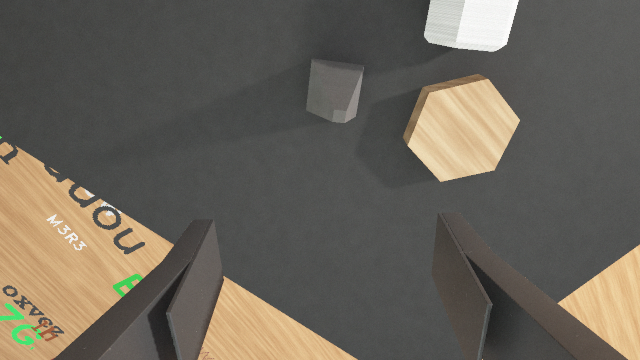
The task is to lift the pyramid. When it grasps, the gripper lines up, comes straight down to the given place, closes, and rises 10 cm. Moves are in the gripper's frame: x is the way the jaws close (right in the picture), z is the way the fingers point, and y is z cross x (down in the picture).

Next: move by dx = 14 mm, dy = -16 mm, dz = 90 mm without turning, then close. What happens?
It's held firmly, and lifts cleanly.

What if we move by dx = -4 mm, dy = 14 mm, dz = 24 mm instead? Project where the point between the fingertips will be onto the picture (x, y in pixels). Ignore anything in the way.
[315, 242]

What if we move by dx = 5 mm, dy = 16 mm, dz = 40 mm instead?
[339, 224]

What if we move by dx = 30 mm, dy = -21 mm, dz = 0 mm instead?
[433, 182]

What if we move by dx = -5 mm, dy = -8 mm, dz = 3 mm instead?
[309, 219]

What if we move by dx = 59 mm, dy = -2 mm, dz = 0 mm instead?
[528, 236]

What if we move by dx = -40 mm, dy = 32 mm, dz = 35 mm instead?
[230, 266]

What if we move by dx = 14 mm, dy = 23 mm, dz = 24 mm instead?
[365, 262]
